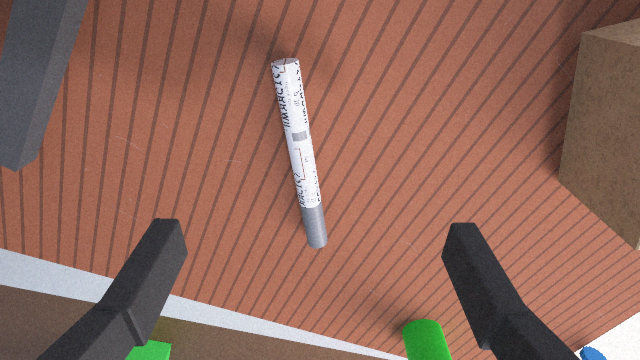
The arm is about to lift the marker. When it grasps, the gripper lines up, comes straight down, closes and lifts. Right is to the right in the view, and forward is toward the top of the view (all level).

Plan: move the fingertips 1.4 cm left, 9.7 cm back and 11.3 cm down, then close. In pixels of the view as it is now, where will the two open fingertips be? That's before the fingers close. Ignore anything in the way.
[243, 229] and [355, 231]

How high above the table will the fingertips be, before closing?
0.6 cm

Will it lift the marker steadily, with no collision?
Yes.
